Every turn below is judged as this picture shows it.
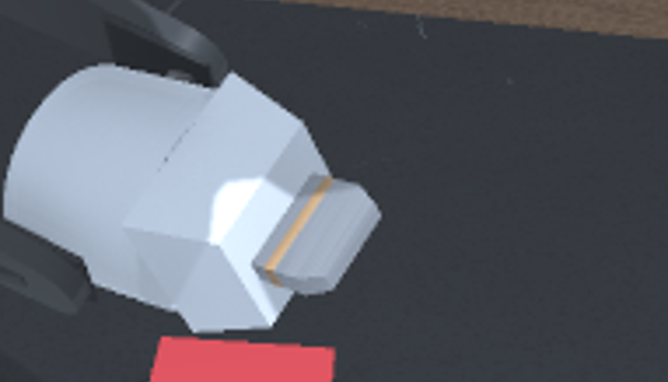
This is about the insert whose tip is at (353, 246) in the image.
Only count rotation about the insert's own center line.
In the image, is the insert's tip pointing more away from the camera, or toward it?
Toward
